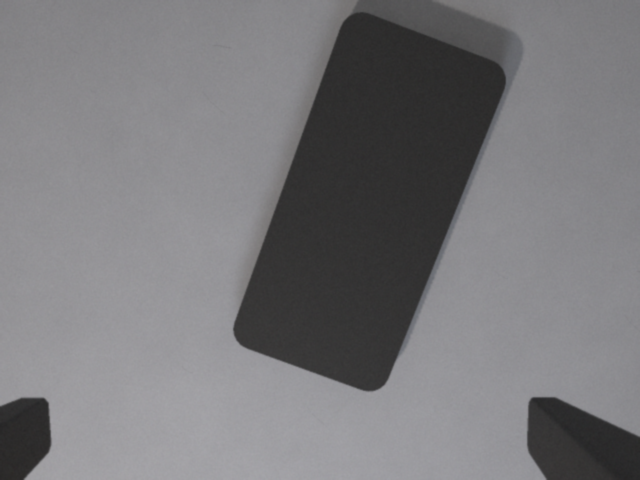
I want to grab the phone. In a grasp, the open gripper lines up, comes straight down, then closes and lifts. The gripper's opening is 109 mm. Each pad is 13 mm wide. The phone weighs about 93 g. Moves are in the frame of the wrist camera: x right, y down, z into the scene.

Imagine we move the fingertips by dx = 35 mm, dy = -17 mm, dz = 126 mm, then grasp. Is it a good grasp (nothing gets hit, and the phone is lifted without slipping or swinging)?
No.

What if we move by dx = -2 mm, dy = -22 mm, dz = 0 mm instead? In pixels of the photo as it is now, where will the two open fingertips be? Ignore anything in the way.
(39, 328) and (517, 326)
